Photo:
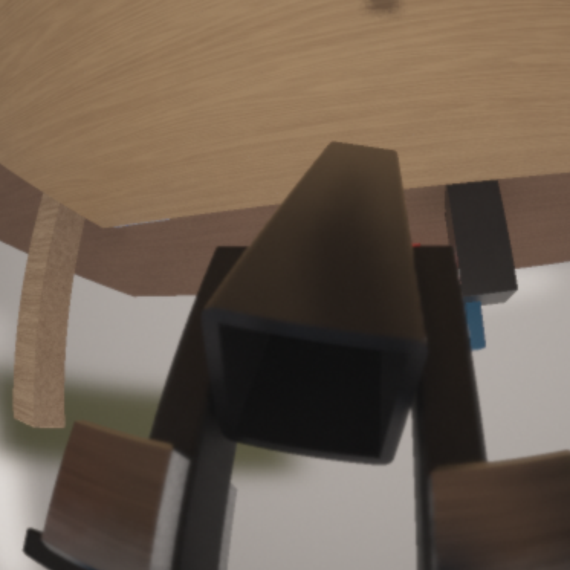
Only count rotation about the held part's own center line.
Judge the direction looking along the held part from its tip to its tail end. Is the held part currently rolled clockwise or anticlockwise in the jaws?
anticlockwise
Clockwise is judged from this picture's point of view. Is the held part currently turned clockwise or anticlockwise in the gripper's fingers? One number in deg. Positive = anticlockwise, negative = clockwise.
-10
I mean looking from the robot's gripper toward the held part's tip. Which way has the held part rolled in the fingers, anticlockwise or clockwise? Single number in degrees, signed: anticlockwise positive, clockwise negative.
-10
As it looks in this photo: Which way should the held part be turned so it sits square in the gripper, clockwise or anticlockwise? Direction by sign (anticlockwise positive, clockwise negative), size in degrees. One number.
10
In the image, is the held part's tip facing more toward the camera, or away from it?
away
